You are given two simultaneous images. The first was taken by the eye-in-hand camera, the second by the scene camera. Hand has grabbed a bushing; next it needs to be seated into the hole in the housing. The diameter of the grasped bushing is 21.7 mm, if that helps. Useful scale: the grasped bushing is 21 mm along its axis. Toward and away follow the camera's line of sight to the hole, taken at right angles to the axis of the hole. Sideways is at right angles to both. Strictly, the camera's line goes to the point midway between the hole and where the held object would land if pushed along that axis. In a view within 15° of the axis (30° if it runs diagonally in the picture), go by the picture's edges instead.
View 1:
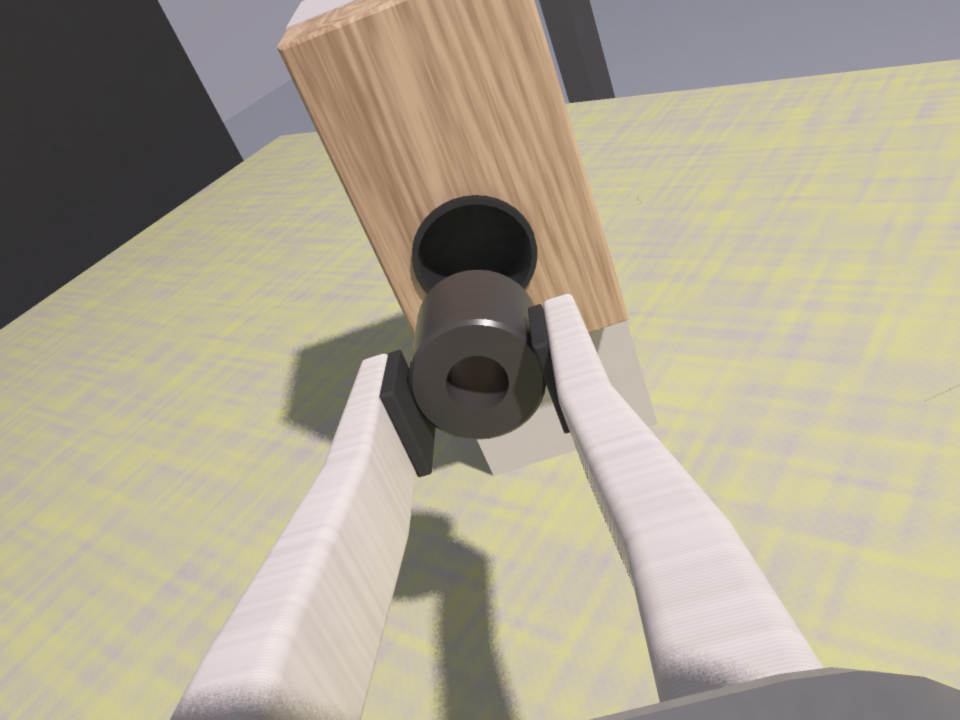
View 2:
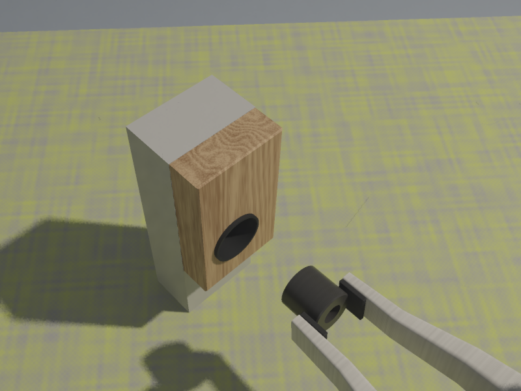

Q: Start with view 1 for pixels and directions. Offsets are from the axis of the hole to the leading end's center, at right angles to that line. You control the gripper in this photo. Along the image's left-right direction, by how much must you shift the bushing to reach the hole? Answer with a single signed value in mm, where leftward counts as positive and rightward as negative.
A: -1 mm

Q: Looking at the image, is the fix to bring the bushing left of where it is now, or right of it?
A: The fix is to bring it right.

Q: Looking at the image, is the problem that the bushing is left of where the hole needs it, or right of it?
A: It's left of it.

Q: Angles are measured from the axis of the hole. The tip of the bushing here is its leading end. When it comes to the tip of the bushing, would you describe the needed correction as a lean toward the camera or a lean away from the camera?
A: Toward

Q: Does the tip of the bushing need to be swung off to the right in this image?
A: No.

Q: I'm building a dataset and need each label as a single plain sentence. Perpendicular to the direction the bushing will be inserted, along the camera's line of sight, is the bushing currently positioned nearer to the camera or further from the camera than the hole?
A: It is positioned nearer to the camera.

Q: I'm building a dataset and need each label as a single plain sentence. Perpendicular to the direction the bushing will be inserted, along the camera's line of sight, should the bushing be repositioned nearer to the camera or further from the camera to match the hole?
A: It should be repositioned further from the camera.
